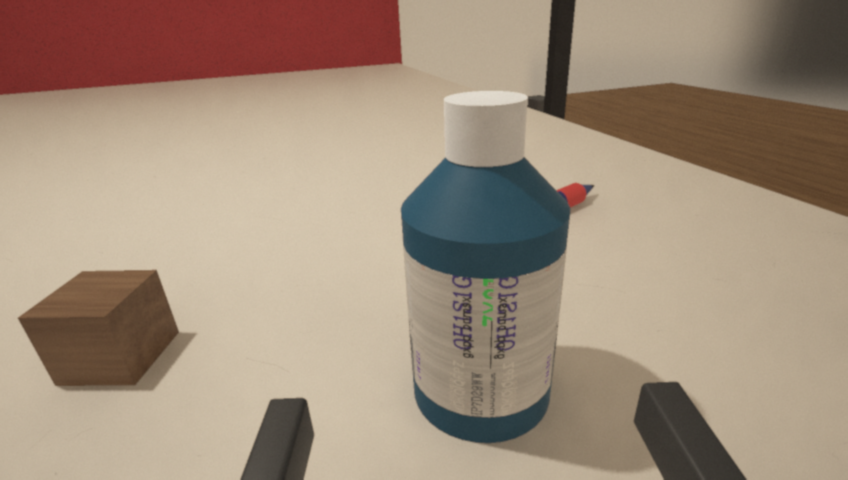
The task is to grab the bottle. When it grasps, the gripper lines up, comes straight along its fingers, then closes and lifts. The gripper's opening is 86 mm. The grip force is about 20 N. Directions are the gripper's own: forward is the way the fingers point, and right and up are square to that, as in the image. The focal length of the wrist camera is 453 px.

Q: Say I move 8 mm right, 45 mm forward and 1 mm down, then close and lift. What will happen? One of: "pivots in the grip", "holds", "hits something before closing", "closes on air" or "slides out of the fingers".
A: slides out of the fingers

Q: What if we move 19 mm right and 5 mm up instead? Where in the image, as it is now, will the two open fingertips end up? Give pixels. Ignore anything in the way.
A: (381, 399) and (713, 385)

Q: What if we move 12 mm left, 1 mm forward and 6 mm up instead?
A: (261, 399) and (590, 385)

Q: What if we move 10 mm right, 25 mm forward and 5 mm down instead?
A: (361, 364) and (631, 352)

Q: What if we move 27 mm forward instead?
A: (328, 349) and (600, 338)

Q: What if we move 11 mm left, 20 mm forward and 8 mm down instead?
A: (293, 385) and (567, 373)

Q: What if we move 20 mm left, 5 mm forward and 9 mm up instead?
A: (236, 382) and (559, 368)

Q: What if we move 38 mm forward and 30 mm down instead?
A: (344, 393) and (577, 383)
